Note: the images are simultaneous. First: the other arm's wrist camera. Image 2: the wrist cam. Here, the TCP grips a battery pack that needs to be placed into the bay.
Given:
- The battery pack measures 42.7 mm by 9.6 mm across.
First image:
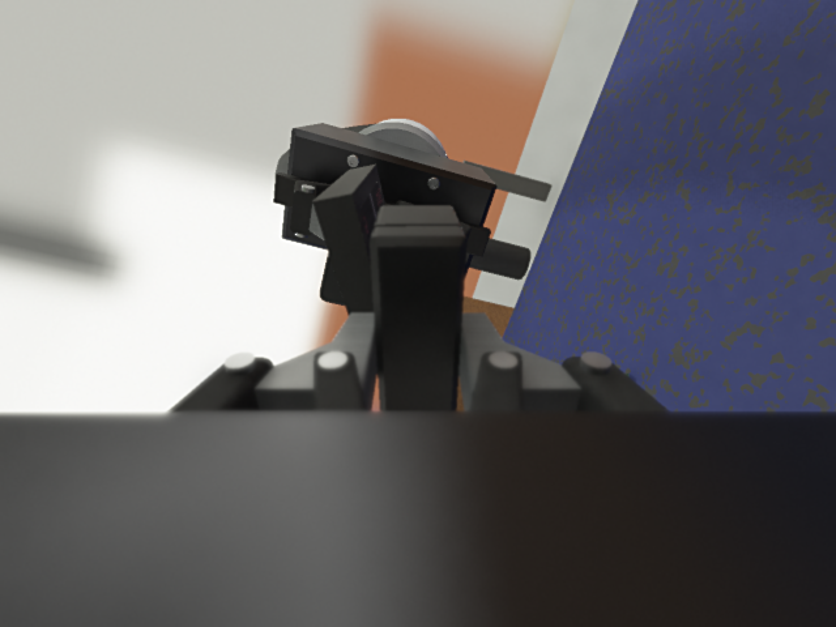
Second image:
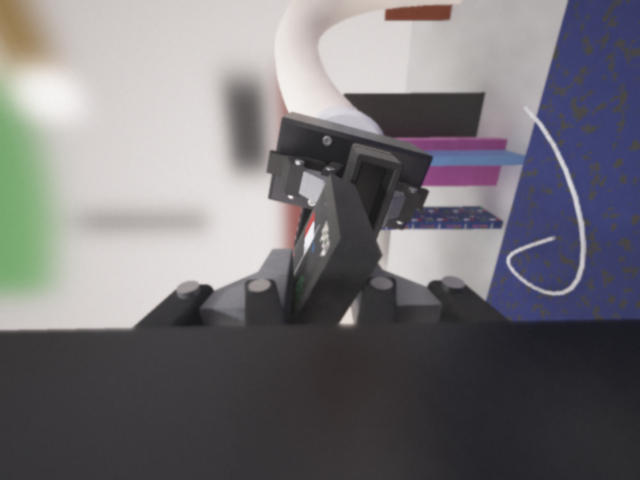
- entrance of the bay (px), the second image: (360, 223)
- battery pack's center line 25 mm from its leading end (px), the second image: (317, 263)
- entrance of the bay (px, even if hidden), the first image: (416, 303)
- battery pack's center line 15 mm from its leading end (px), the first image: (364, 260)
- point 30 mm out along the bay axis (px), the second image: (369, 263)
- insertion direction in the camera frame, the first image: [0.02, 0.47, -0.88]
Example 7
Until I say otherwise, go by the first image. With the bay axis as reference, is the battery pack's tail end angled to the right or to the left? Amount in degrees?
2 degrees right
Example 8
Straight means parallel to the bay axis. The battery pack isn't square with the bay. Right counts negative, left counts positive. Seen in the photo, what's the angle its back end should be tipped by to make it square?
2°
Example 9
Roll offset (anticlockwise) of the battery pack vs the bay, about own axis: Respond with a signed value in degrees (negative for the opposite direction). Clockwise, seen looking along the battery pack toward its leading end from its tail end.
-11
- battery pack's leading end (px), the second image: (317, 229)
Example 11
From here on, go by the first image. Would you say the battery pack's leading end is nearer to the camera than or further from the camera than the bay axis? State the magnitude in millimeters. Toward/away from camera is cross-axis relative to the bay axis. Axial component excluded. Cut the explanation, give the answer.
3.0 mm nearer
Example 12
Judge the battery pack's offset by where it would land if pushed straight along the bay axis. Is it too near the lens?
Yes
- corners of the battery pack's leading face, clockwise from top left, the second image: (330, 173), (354, 184), (306, 276), (284, 268)
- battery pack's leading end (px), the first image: (356, 280)
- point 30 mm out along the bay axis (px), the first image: (415, 262)
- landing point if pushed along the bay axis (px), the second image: (317, 226)
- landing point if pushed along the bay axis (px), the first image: (354, 285)
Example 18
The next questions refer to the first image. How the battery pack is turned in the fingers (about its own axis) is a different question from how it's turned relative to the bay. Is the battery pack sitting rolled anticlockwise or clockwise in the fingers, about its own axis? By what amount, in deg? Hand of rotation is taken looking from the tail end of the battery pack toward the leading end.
26 degrees clockwise
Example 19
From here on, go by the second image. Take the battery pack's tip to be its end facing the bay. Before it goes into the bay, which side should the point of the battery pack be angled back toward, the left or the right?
It should be angled back toward the right.
